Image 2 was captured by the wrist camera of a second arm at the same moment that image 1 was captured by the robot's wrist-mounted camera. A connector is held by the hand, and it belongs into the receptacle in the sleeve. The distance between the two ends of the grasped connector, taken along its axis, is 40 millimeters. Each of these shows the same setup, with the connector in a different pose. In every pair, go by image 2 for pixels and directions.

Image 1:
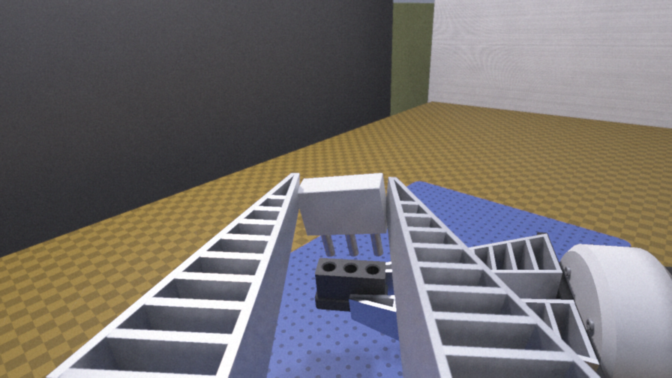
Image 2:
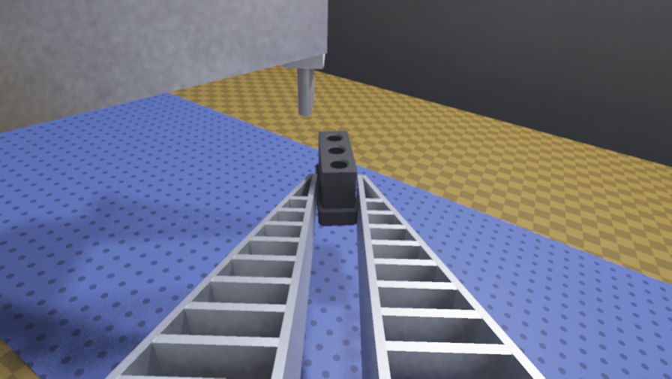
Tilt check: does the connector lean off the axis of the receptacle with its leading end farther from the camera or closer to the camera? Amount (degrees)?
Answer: Closer, 8°
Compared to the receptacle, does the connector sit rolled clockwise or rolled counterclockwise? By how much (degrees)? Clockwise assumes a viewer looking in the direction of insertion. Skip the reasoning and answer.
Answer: Clockwise, 4°
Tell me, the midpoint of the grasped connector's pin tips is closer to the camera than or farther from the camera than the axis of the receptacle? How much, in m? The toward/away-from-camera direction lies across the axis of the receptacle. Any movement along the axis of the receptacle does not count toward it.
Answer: Closer, 0.0044 m

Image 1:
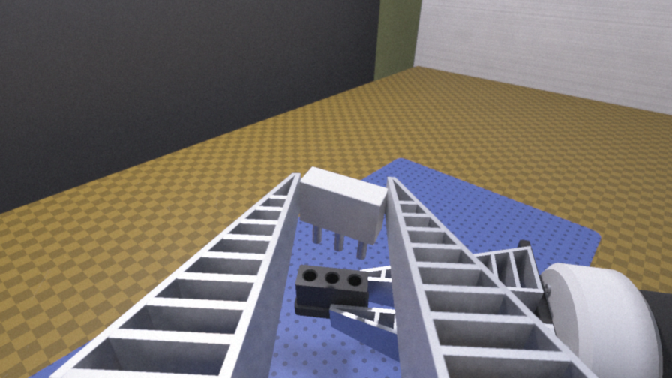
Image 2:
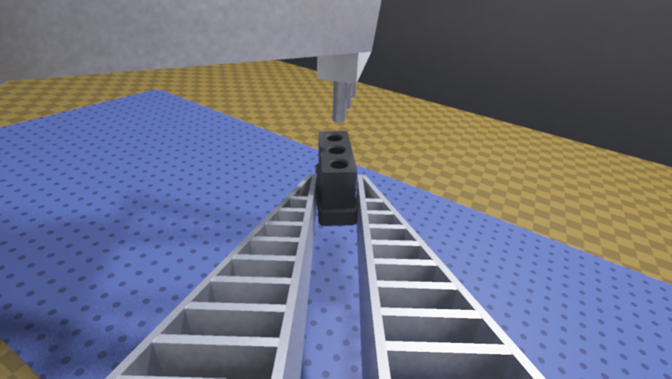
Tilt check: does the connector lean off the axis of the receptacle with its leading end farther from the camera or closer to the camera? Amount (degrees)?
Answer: Farther, 2°
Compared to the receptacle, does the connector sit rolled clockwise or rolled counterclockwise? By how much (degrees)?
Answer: Clockwise, 16°
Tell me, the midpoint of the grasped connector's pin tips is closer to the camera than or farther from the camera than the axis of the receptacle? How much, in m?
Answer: Closer, 0.0024 m

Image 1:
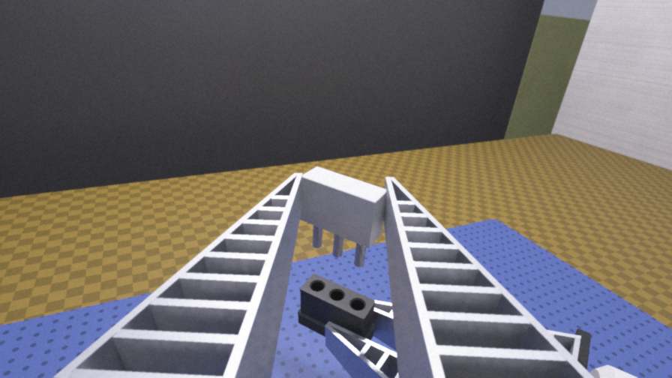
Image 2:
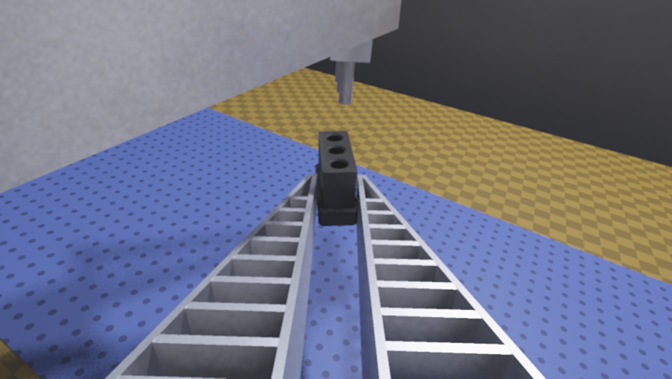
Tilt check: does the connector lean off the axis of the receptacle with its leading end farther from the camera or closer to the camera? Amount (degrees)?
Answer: Farther, 1°
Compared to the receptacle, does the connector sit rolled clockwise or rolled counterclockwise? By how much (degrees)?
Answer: Clockwise, 1°
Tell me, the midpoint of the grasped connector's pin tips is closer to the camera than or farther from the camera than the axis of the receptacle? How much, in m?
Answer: Farther, 0.0021 m

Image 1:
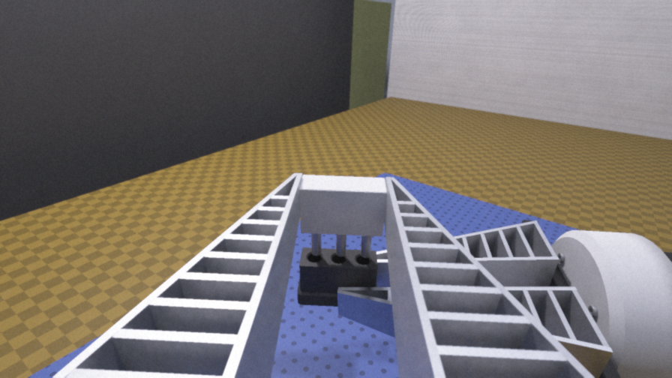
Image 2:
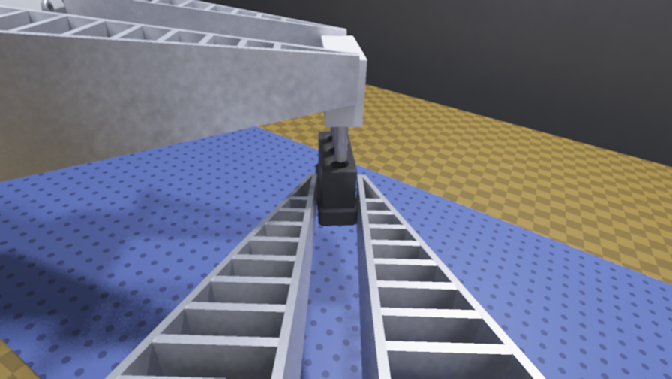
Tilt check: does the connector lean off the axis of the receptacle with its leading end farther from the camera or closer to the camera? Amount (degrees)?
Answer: 0°
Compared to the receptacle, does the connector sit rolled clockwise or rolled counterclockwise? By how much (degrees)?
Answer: 0°
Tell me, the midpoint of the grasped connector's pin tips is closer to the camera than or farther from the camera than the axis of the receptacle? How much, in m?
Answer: Closer, 0.0008 m
